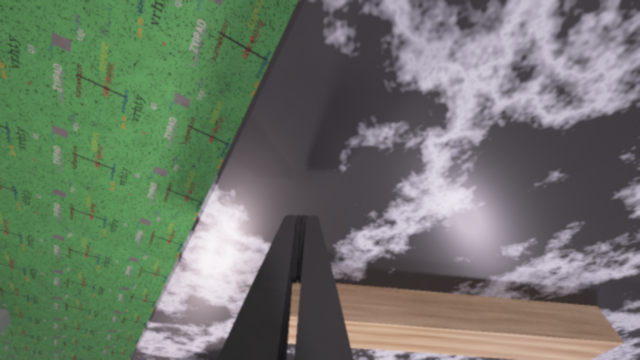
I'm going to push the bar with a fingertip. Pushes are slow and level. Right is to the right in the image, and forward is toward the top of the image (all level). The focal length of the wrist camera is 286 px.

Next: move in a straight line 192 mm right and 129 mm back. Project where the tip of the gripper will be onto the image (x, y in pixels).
(561, 337)

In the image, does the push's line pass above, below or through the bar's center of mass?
Above it

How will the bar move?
It slides, and turns clockwise by about 10° (seen from above).
